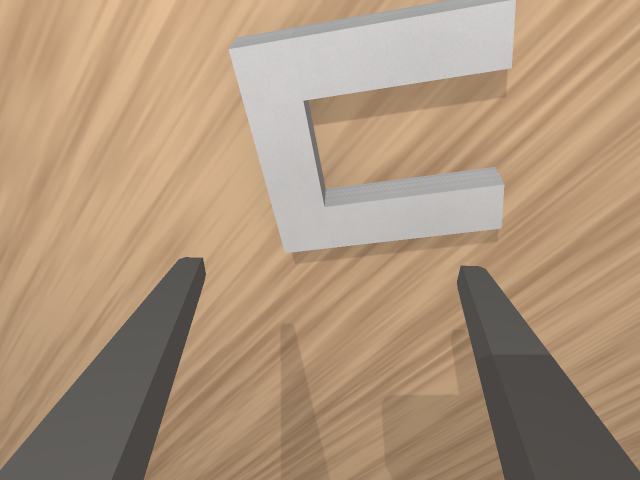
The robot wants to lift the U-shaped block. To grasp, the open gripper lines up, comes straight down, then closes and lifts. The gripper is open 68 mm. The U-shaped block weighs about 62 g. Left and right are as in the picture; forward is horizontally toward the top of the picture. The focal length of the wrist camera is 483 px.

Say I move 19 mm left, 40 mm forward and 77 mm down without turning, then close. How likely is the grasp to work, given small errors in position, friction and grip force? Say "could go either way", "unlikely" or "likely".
unlikely

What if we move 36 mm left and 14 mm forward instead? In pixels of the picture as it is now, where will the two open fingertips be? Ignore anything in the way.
(54, 221) and (321, 229)

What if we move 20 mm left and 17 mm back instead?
(145, 308) and (379, 316)

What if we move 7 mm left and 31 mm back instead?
(197, 341) and (419, 349)

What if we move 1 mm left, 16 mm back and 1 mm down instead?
(210, 307) and (446, 315)
